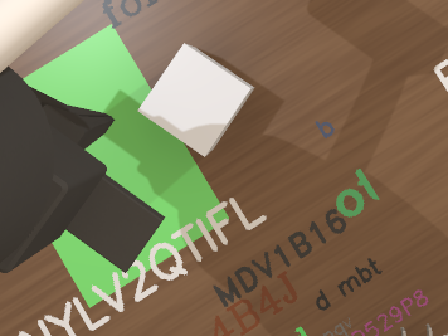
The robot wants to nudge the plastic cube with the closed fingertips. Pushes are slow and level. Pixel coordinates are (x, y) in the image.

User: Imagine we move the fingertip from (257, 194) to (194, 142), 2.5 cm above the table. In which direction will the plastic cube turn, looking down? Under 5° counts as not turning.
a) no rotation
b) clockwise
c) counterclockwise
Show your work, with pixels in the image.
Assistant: In the image, it goes mostly left.
The center of mass is at (199, 98).
The push's line passes below the center of mass.
Pushing left, below the center of mass, turns it clockwise.
Answer: b
